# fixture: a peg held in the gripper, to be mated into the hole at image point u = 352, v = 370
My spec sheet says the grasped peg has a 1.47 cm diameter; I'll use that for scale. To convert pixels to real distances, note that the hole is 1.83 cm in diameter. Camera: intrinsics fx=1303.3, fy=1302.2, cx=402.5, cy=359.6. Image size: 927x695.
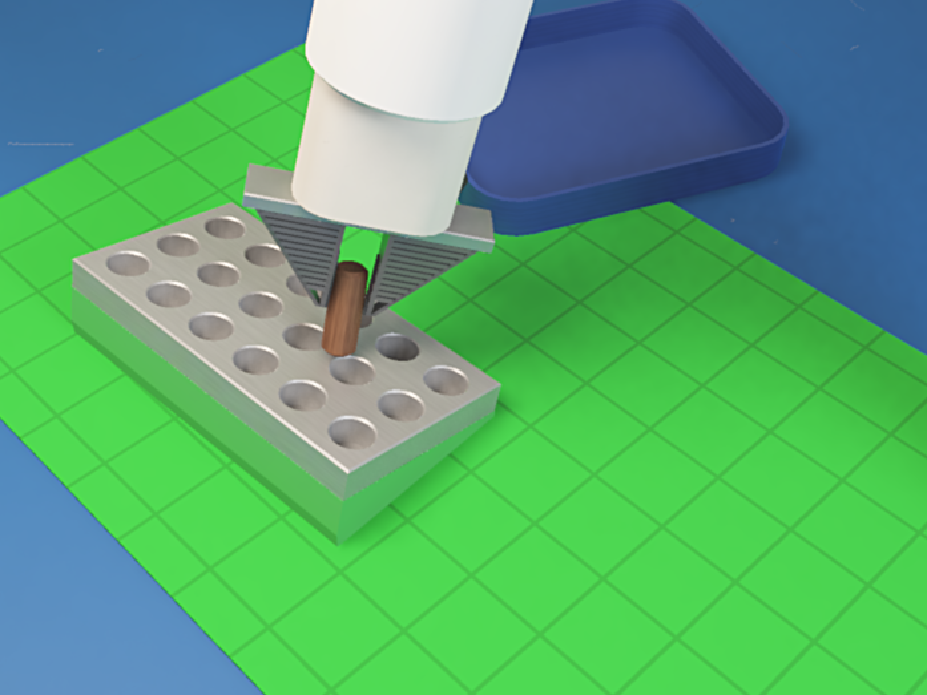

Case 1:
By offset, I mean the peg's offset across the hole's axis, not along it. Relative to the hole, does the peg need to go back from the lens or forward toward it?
Forward toward the lens, 10.6 mm.
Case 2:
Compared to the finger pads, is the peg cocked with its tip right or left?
right
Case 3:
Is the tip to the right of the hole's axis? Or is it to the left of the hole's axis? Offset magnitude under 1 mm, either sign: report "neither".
left
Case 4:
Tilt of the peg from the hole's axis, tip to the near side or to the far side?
near side
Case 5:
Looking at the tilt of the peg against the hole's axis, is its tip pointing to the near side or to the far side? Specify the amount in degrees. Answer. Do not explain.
near side, 7.1°
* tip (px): (337, 350)
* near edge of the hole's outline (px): (349, 384)
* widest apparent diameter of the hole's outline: 45 px
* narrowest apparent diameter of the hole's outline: 27 px
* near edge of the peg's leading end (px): (336, 357)
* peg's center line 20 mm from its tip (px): (344, 307)
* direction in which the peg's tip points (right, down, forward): [-0.17, 0.86, 0.49]
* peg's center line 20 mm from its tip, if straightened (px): (344, 311)
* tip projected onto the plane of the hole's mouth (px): (337, 352)
